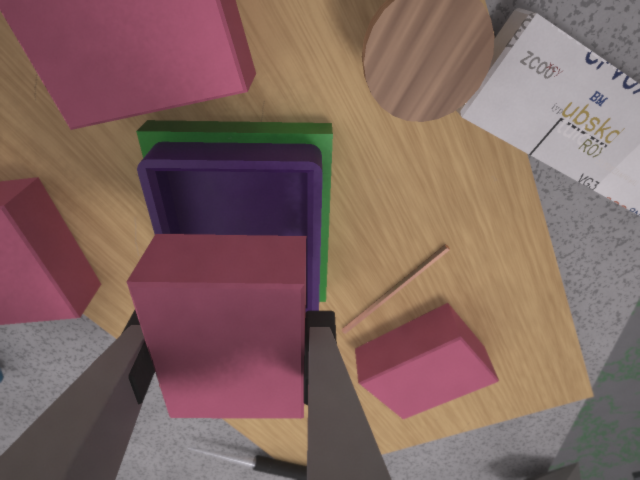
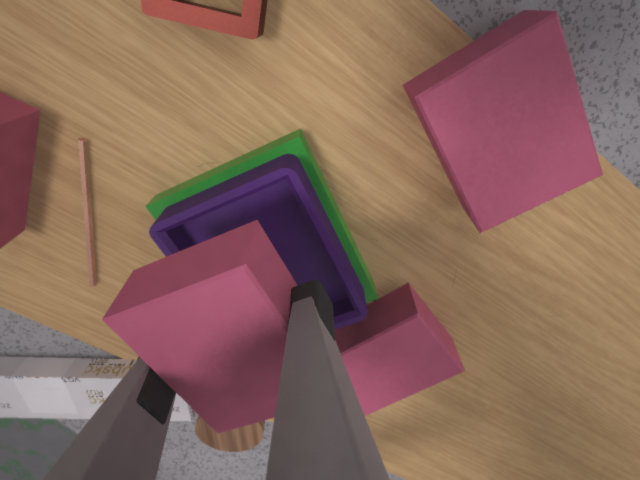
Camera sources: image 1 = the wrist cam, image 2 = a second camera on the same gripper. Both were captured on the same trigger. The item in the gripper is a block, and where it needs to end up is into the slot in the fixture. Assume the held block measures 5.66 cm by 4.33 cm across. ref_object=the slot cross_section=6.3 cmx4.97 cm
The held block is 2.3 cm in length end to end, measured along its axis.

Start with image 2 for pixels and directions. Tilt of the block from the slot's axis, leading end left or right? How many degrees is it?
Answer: Left, 1°
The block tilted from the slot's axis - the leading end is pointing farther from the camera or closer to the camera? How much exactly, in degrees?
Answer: Closer, 2°
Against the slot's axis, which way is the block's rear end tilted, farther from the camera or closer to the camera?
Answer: Farther
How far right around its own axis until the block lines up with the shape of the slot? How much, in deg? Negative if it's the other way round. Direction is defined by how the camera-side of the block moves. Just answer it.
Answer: 0
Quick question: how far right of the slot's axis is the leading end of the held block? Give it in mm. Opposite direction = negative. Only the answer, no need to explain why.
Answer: -5.3
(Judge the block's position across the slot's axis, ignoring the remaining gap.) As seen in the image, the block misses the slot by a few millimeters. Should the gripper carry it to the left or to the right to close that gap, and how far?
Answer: To the right, 5.3 mm
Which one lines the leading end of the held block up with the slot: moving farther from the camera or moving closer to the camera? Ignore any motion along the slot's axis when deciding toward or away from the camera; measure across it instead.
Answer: Farther
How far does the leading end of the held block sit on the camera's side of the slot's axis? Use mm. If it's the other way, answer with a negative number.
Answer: +1.7
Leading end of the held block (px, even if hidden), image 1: (240, 305)
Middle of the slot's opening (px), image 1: (240, 251)
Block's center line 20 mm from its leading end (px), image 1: (229, 353)
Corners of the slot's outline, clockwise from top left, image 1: (153, 173), (307, 175), (307, 311), (187, 311)
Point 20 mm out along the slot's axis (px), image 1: (230, 288)
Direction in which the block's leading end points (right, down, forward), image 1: [-0.01, -0.56, 0.83]
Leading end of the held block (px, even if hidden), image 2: (241, 309)
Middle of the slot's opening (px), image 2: (264, 276)
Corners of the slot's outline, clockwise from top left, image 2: (163, 234), (285, 181), (355, 313), (249, 348)
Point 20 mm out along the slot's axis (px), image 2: (257, 310)
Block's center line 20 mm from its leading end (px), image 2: (230, 356)
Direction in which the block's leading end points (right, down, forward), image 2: [-0.01, -0.54, 0.84]
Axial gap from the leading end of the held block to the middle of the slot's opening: 22.8 mm
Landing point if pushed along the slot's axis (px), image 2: (252, 269)
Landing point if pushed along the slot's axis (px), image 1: (249, 261)
